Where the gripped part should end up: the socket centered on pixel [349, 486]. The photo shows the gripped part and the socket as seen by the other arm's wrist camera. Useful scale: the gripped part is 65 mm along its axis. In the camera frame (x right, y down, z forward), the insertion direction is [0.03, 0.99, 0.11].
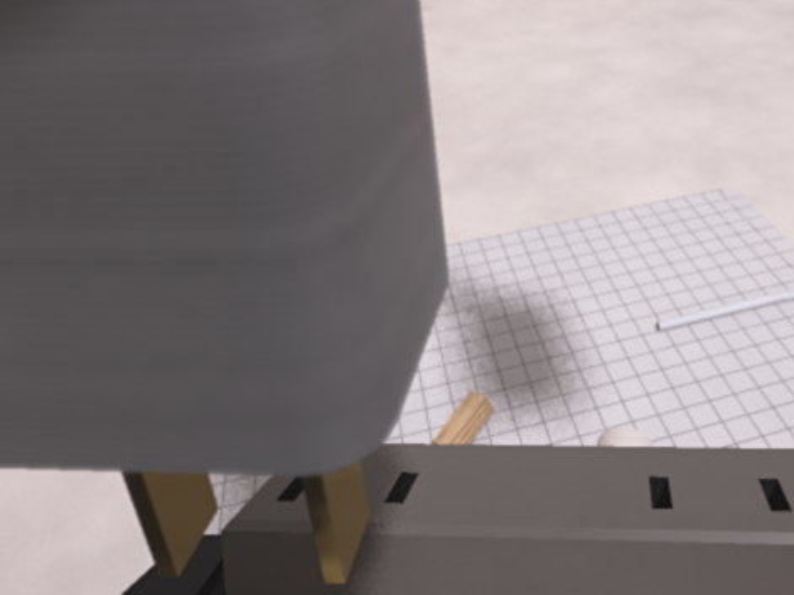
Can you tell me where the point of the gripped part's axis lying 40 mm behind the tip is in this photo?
(131, 32)
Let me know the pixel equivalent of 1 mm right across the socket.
8.9
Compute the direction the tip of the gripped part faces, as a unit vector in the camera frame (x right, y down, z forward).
[0.04, 0.91, 0.41]
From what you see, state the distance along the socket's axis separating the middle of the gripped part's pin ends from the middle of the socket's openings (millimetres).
10 mm
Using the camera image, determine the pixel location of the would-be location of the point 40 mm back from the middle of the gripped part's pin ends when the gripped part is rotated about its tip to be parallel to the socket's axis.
(232, 23)
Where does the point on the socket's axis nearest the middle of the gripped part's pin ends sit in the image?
(344, 403)
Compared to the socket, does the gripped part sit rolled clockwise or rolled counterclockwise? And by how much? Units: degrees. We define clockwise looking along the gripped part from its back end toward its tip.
0 degrees
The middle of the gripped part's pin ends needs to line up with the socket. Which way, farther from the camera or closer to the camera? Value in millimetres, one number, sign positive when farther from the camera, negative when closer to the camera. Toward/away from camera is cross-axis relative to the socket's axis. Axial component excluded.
27
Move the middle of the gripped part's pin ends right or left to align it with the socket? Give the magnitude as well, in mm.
right, 7 mm
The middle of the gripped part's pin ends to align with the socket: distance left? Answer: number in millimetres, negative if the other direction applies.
-7
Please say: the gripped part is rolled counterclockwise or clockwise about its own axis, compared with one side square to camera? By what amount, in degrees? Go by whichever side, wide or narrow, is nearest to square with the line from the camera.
clockwise, 34 degrees
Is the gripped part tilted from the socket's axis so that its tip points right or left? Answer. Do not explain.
right
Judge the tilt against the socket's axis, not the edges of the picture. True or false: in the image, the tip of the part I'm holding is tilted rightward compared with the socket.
True
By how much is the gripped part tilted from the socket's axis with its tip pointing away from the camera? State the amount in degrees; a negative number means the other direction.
17
